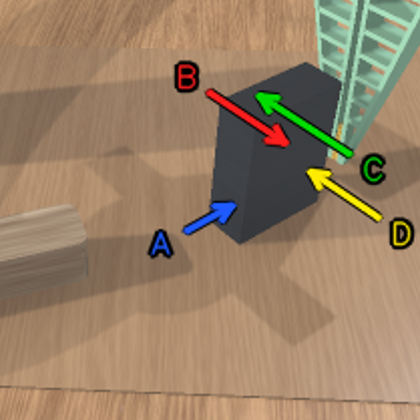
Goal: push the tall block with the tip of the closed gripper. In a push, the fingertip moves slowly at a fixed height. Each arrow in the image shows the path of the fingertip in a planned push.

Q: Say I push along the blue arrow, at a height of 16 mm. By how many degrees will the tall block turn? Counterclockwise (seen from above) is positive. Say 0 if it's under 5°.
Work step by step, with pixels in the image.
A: The push goes from (186, 230) to (232, 205).
In the image, it goes mostly right.
The center of mass is at (272, 154). Projected to the push's height, it's at (267, 186).
The push's line passes through the center of mass.
Pushing right, through the center of mass, slides it with almost no turn.
Answer: 0
